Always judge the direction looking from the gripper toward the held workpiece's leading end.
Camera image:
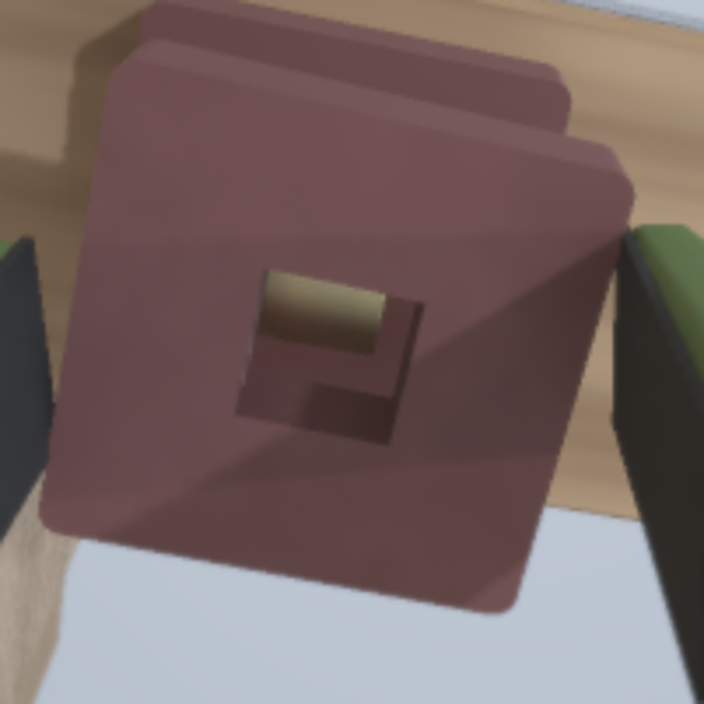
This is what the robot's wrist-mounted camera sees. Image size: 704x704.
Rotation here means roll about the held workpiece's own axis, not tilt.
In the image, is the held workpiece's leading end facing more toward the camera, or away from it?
Away

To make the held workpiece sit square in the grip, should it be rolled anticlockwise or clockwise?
Anticlockwise
